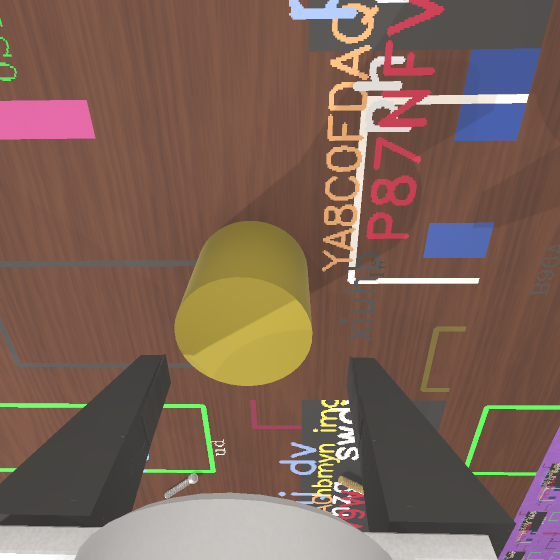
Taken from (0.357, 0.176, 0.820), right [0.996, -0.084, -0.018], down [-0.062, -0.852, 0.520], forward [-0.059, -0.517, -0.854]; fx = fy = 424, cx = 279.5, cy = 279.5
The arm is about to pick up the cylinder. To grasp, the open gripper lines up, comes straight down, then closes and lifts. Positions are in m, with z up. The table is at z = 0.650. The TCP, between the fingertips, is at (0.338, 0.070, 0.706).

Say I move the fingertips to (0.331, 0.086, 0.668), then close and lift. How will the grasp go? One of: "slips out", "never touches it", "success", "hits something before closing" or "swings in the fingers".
success
